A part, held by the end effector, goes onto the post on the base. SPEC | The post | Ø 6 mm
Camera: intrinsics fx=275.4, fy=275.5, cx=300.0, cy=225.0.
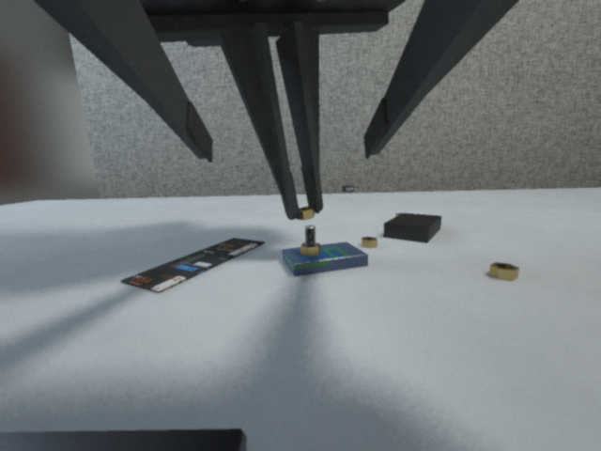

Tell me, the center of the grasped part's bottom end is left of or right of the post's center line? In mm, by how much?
1.9 mm left
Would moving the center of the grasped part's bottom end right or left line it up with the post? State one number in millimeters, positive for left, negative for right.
-1.9
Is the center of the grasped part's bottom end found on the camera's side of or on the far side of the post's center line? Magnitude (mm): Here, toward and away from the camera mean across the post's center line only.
Unclear from this view: probably between 7.0 mm to the far side and 18.0 mm to the far side. A closer look or another angle would help.
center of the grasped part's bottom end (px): x=306, y=217
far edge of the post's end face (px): x=310, y=224
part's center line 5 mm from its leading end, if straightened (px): x=306, y=208
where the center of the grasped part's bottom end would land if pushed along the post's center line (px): x=306, y=221
